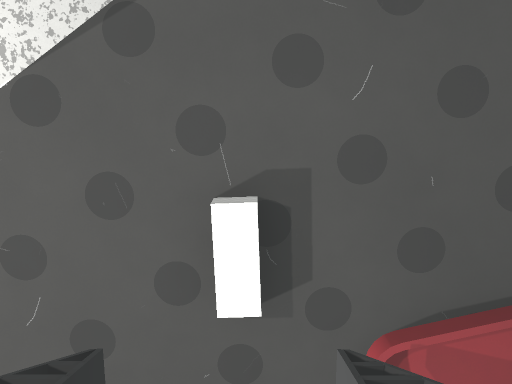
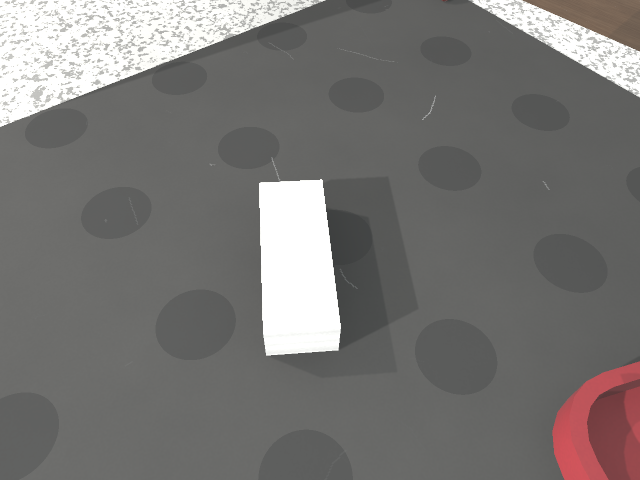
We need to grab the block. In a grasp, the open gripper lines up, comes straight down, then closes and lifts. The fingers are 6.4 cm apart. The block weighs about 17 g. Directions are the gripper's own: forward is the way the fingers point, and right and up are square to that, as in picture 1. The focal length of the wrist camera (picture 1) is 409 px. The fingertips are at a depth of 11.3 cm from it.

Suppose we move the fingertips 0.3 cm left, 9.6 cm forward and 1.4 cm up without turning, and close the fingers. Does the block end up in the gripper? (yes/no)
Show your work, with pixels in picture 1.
Open fingertips: (166, 226) and (294, 226)
Their height above the table: 0.7 cm
Way in: clear.
The fingers overlap it by 0.8 cm from their tips.
Width at the pads: 2.2 cm
Once gripped, the pads press on it head-on.
Weight: about 17 g
Center of mass: (237, 256), 1.6 cm horizontally from the middle of where it's gripped
The pads can hold that.
Answer: yes

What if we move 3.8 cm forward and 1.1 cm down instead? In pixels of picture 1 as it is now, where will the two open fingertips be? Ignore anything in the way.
(143, 331) and (315, 332)

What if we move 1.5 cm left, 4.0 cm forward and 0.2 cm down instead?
(103, 306) and (275, 306)

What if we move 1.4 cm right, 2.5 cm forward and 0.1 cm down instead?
(174, 325) and (365, 326)

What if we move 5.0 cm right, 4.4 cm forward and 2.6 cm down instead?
(276, 359) and (440, 359)

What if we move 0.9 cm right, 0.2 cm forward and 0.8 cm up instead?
(135, 336) and (367, 337)

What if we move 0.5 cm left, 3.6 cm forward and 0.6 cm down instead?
(128, 322) and (303, 323)

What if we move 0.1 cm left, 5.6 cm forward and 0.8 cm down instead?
(153, 303) and (308, 303)

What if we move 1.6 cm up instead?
(100, 313) and (338, 314)
